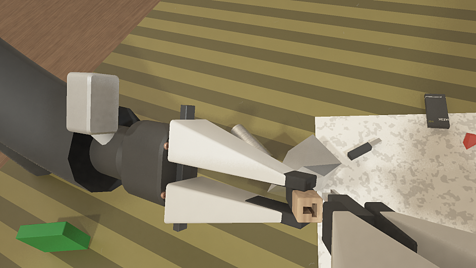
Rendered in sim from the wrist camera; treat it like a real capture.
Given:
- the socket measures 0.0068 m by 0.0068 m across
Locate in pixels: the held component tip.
(327, 195)
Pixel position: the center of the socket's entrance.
(310, 210)
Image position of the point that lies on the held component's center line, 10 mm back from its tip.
(333, 200)
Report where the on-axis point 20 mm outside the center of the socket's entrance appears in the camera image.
(319, 223)
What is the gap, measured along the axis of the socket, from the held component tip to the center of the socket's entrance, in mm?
2.0 mm
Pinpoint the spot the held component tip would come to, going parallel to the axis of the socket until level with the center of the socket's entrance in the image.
(326, 194)
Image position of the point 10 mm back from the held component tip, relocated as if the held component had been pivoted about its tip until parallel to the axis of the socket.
(333, 200)
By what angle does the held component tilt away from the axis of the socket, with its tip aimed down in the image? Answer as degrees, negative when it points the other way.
0
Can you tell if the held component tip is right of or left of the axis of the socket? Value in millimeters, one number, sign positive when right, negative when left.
+8.0
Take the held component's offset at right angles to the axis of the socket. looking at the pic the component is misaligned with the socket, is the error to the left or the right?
to the right
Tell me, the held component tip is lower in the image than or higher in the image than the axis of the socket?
Higher
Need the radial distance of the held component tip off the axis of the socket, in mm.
11.4 mm
